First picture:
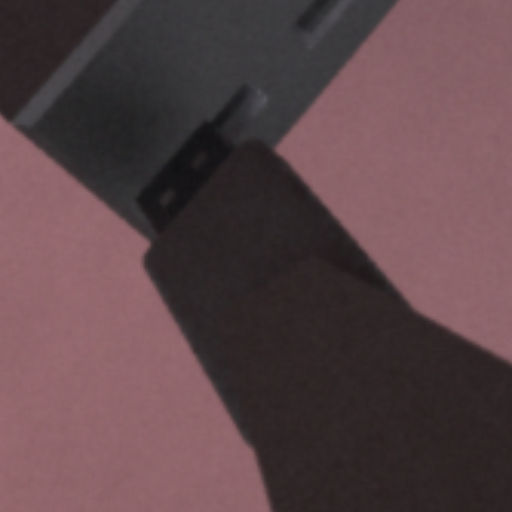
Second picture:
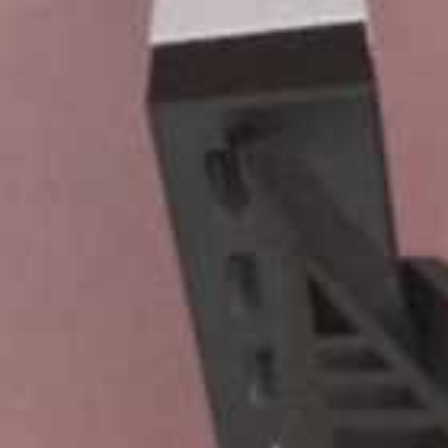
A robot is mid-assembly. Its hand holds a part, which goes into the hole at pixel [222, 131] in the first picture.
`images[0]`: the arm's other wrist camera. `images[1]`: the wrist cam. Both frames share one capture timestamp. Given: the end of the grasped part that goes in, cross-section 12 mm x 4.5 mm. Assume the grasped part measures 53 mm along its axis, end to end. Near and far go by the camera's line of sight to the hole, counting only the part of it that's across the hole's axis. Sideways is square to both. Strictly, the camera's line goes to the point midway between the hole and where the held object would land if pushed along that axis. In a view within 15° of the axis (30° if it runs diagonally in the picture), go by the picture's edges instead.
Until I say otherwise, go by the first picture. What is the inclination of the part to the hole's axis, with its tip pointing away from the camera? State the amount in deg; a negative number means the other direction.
18.2
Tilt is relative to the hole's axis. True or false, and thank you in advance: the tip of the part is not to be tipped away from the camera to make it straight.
True
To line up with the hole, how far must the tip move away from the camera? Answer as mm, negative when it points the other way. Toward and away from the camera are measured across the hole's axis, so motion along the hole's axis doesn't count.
4
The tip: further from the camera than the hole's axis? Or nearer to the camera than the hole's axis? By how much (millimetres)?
4 mm nearer
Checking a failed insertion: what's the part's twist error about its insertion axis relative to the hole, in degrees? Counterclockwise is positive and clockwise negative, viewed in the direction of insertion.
4.7°
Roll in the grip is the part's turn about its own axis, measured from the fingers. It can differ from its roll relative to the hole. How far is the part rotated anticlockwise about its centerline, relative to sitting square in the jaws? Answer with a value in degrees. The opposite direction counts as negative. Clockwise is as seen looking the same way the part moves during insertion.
19.3
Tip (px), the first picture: [182, 169]
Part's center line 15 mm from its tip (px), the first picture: [223, 225]
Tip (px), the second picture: [247, 159]
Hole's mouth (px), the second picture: [225, 183]
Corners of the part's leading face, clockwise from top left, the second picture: [222, 129], [251, 120], [270, 188], [242, 197]
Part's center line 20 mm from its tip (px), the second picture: [291, 218]
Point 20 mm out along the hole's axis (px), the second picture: [224, 264]
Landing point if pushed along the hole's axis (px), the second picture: [246, 147]
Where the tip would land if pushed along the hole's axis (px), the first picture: [167, 156]
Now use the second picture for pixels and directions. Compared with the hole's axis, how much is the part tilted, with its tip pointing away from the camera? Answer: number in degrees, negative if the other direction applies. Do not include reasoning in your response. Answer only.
9.8
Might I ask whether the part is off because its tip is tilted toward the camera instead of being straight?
No
